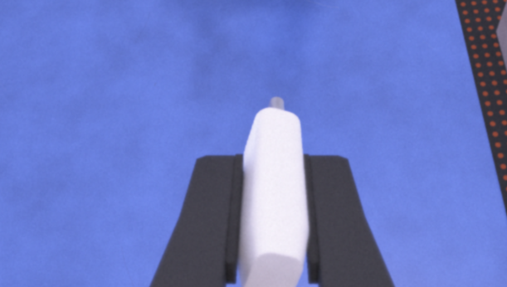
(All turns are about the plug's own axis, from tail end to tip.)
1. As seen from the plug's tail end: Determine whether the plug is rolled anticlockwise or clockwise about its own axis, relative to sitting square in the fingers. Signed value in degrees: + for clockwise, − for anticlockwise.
17
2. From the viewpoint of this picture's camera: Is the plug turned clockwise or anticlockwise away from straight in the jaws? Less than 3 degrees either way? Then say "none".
clockwise
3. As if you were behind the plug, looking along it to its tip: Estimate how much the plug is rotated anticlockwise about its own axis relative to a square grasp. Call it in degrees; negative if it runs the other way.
-17
